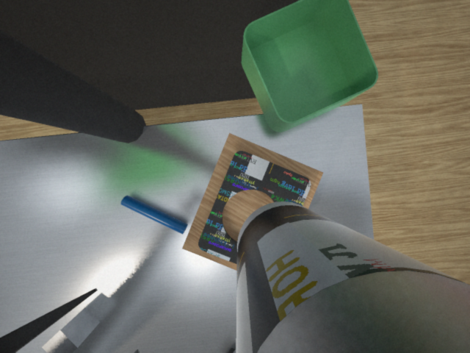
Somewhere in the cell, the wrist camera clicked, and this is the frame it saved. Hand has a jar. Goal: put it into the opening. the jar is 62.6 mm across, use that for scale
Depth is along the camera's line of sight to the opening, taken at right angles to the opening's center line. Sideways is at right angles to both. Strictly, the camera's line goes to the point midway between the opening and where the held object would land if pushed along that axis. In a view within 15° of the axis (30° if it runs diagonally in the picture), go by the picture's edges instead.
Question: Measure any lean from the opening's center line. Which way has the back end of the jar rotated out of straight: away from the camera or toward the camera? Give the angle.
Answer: Toward the camera, 1.9°
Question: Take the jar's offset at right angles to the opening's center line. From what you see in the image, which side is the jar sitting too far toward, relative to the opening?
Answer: The right
